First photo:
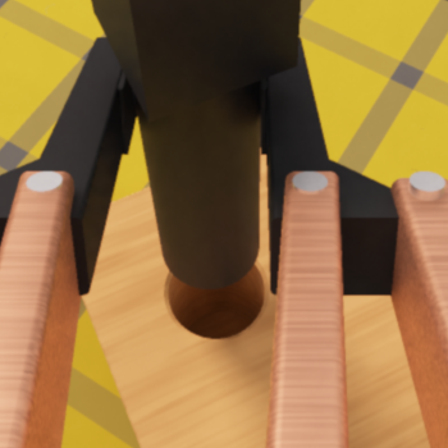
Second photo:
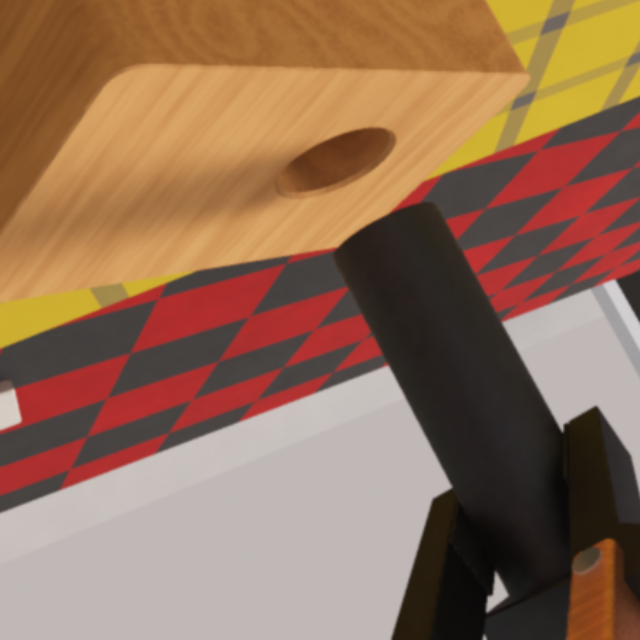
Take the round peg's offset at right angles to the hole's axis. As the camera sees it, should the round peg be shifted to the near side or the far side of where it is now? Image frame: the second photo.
the near side

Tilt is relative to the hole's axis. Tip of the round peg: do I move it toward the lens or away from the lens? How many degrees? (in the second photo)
Away from the lens, 3°

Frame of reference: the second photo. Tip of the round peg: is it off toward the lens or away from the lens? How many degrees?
Toward the lens, 3°

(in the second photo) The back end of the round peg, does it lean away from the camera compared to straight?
Yes

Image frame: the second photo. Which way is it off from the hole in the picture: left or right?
Right

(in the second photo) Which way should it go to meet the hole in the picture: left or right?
Left
